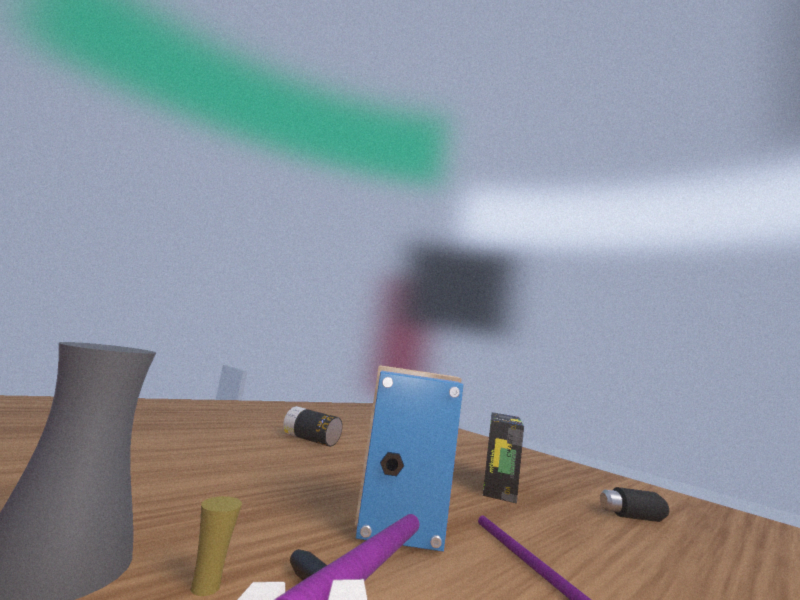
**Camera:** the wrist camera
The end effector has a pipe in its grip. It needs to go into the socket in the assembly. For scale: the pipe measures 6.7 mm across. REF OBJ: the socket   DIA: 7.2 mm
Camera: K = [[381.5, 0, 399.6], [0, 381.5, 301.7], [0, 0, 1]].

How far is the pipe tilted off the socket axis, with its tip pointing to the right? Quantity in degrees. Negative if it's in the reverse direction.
13
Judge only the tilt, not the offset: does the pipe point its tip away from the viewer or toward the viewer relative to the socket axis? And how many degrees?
15 degrees away
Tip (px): [410, 523]
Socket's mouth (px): [392, 464]
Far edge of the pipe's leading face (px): [410, 534]
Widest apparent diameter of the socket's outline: 13 px
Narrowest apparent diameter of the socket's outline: 12 px
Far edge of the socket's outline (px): [392, 470]
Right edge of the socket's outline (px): [398, 464]
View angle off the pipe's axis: 13 degrees
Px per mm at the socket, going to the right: 1.7
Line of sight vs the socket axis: 15 degrees
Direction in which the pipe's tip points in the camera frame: [0.21, 0.38, 0.90]
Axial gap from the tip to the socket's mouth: 83.3 mm
